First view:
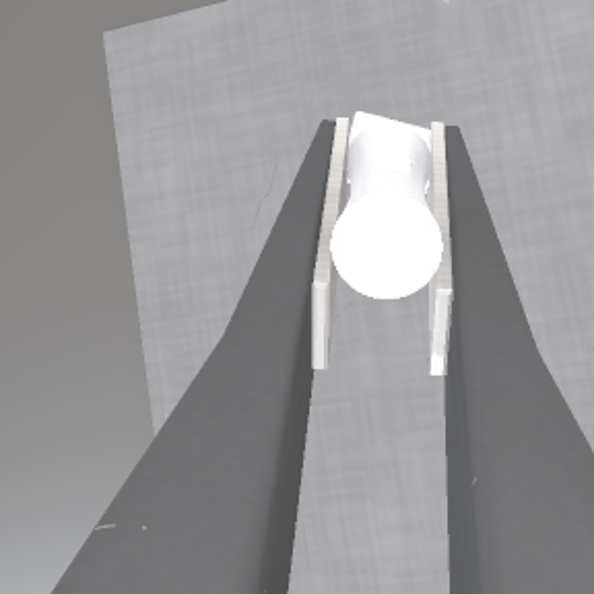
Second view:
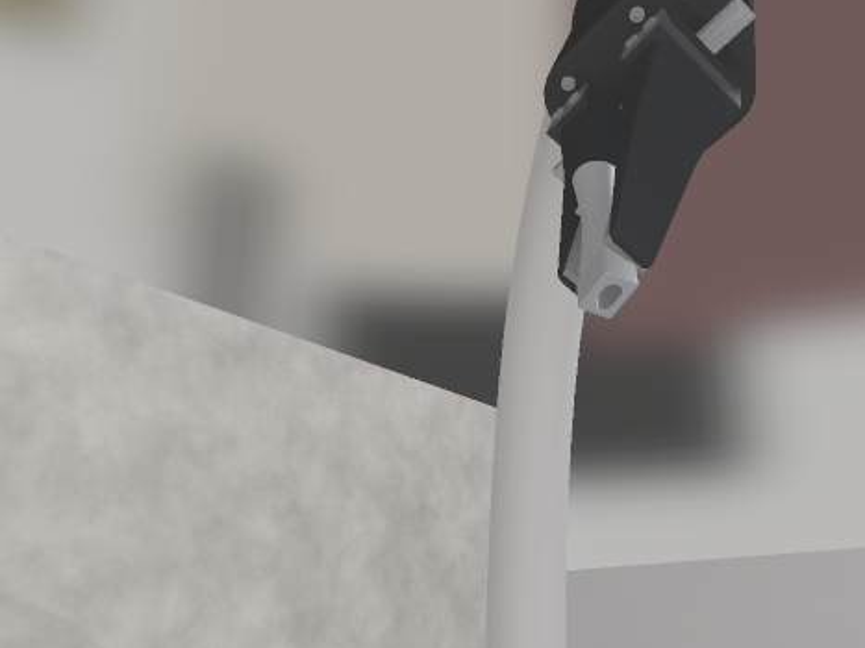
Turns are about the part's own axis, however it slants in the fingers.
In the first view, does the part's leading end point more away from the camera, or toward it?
away
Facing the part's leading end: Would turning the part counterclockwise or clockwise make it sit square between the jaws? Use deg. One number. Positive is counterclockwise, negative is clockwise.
-12
